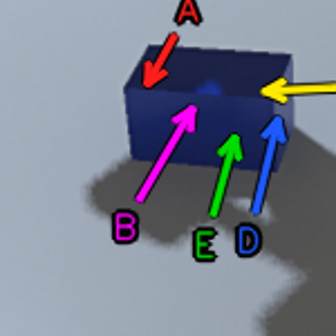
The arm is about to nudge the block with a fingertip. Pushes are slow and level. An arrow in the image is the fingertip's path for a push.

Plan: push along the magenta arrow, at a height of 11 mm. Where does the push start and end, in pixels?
From [139, 199] to [192, 109]

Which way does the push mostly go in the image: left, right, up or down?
up

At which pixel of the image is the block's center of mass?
[211, 107]

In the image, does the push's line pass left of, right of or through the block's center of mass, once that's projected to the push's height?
Left of it

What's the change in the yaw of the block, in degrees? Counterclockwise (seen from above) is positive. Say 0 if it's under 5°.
-38
